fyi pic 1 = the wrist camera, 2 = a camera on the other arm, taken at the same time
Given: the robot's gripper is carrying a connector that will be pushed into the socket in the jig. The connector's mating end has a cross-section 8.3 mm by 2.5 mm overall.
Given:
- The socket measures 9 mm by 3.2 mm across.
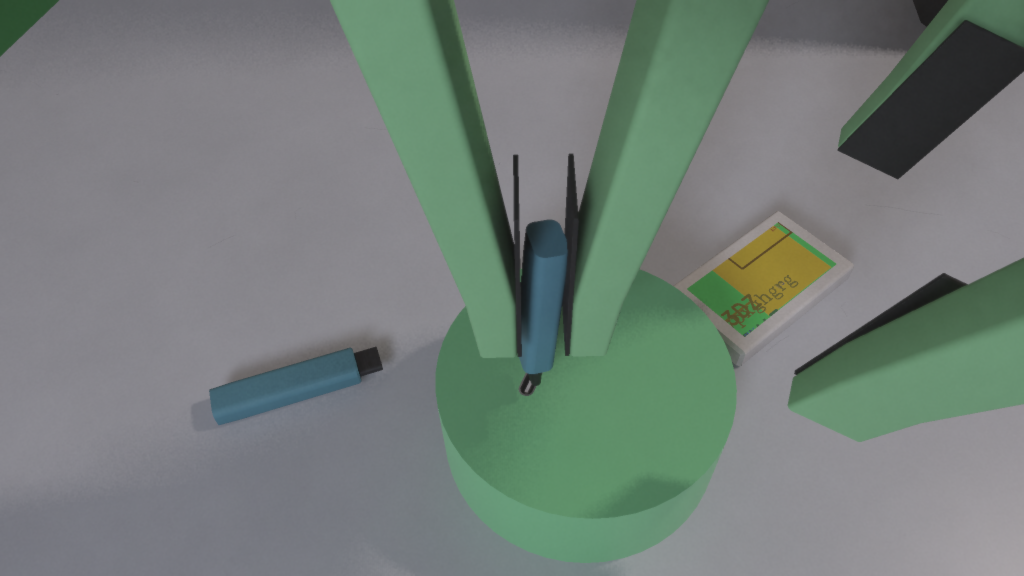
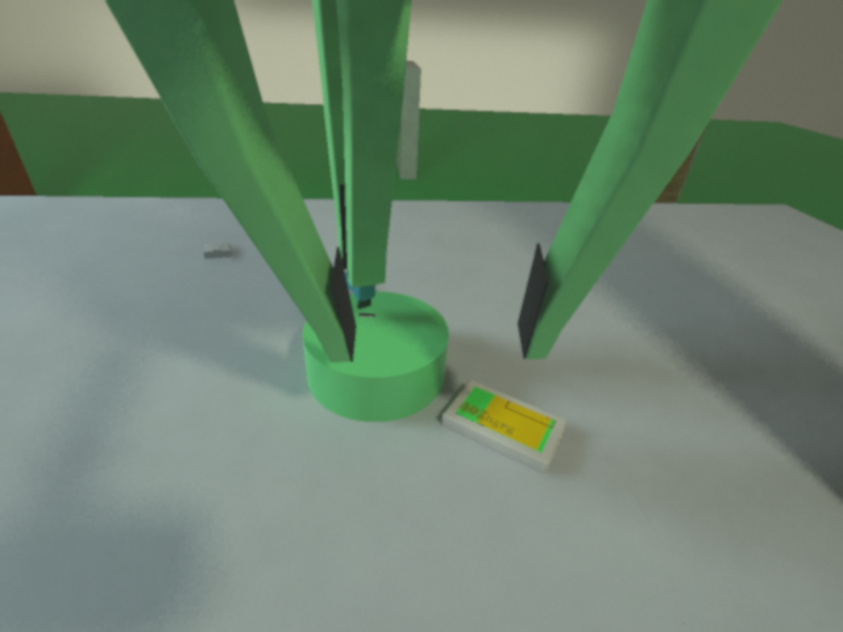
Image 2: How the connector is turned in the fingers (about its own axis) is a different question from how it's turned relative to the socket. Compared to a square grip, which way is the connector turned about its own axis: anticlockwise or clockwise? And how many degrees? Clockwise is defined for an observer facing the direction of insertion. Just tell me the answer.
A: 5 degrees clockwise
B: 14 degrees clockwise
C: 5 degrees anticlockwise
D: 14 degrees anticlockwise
D

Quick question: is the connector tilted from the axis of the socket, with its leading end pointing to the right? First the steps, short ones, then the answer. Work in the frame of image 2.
Leading end at (364, 306)
10 mm back along its center line: (364, 291)
If it were straight, that would be at (364, 290)
The difference has a component of 0.8 px to the right
At about 1.92 px/mm, that's 0.8 / 1.92 = 0.4 mm
Its top leans asin(0.4 / 10) = 2° that way, so its leading end points to the left
Answer: no

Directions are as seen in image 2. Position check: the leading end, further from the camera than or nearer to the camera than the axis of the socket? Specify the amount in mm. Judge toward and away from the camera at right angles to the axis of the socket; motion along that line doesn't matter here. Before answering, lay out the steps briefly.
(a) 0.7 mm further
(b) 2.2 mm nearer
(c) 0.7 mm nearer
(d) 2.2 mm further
Image 2: leading end at (364, 306), socket at (366, 315)
Image 1: leading end at (532, 372), socket at (530, 379)
Let g be the gap along the axis, d the offset away from image 2's camera, and s the offset to the right in image 2
s ≈ -1.3 mm
In image 2 it looks 4.5 mm out along the axis: 0.83 g + 0.56 d = 4.5
In image 1 it looks 0.4 mm across the axis (right is positive): -0.97 d + 0.23 s = 0.4
Solving: g = 5.9 mm, d = -0.7 mm
Answer: c

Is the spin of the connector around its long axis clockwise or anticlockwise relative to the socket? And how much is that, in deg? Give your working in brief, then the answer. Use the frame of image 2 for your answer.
Across its leading end, its midline runs from (357, 308) to (370, 304)
Matched to the socket, that would run from (356, 305) to (371, 307)
So it's rolled about 38° anticlockwise
Answer: anticlockwise, 38 degrees

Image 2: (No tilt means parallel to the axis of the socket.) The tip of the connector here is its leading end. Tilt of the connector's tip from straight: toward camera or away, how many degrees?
Away, 3°

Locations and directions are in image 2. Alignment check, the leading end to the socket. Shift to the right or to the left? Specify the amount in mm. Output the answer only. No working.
right, 1.3 mm

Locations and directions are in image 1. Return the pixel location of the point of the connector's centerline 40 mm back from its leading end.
(544, 266)

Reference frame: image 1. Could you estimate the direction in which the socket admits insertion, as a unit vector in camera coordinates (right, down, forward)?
[0.02, 0.62, 0.78]

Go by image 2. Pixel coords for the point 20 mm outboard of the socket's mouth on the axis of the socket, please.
(366, 283)

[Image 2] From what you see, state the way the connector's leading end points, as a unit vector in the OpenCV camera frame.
[-0.10, 0.80, 0.60]

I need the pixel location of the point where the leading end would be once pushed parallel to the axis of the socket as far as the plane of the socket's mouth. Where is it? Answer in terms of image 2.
(364, 315)

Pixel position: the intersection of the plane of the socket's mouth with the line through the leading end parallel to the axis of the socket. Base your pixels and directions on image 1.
(532, 384)

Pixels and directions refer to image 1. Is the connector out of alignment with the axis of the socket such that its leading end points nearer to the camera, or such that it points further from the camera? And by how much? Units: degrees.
nearer, 2 degrees

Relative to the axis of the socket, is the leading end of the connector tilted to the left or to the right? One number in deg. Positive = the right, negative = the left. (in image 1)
-3

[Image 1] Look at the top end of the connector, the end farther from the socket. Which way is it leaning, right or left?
Right
